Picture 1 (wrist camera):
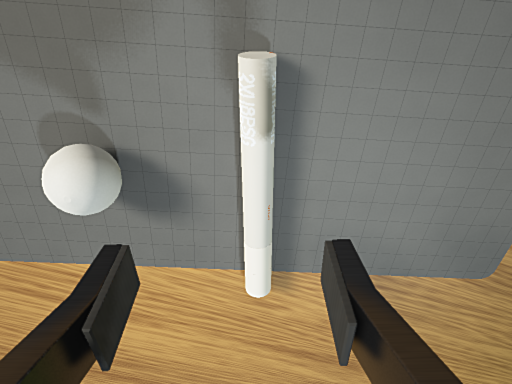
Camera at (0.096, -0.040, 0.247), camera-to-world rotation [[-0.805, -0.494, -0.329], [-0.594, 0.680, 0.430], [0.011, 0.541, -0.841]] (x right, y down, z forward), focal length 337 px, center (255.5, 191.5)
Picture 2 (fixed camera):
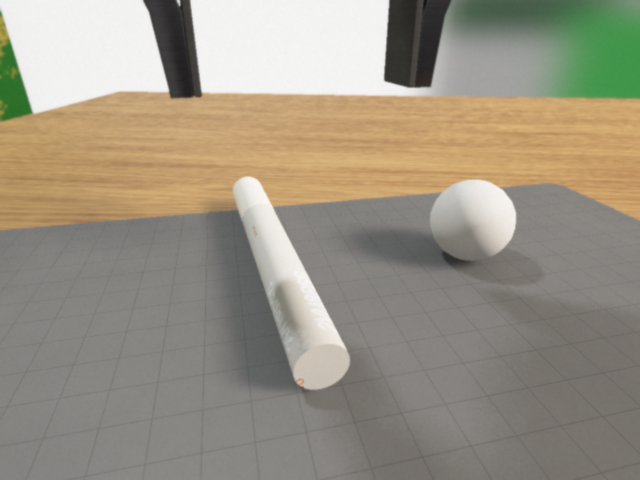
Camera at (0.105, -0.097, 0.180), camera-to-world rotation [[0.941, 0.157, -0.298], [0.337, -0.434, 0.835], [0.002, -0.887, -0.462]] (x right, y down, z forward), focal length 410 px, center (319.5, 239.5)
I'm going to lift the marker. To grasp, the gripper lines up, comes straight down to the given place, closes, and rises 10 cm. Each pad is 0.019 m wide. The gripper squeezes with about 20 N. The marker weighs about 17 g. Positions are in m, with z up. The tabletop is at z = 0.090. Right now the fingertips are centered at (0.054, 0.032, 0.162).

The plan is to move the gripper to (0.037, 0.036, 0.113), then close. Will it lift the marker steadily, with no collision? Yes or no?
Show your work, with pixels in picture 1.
Open fingertips: (193, 211) and (324, 208)
Their height above the table: 0.023 m
Way in: clear.
Between the pads: nothing. They close 0.007 m short of it.
Answer: No
